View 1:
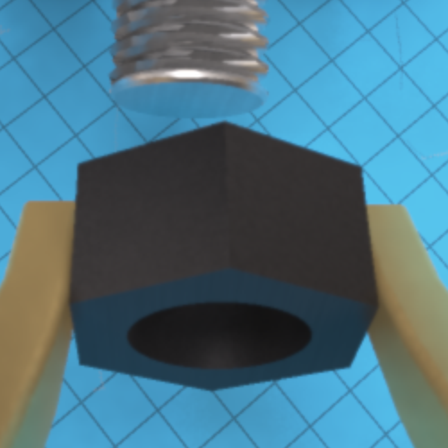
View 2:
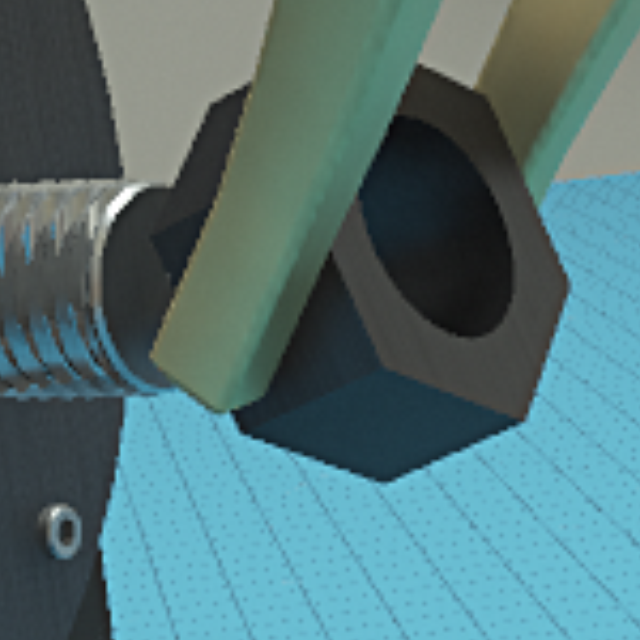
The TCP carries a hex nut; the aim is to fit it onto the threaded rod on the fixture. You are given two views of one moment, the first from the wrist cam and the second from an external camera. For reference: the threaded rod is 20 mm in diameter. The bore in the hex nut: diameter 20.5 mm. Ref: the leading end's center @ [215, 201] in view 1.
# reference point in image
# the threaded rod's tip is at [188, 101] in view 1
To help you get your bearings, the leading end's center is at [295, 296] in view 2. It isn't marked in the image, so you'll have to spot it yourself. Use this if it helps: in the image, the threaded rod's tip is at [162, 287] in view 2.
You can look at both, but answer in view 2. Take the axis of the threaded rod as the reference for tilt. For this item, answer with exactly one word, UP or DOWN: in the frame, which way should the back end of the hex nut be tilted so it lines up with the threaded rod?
DOWN
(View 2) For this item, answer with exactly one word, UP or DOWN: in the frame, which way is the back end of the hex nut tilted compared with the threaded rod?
UP
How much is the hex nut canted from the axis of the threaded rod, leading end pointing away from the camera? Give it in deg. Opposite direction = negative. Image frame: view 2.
3
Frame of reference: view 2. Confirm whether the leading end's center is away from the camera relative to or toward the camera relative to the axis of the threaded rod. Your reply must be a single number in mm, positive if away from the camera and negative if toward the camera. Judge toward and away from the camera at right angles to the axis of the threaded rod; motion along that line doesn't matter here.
3.9
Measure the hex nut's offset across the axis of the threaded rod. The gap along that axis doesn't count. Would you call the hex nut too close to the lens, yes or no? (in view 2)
No
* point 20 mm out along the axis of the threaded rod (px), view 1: [183, 268]
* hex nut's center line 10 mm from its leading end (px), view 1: [217, 279]
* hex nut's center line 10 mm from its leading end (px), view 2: [377, 256]
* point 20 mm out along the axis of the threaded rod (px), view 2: [344, 281]
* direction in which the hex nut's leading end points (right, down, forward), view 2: [-0.76, 0.27, 0.59]
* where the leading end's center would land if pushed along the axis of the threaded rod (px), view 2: [190, 299]
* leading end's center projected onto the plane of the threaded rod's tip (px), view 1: [217, 106]
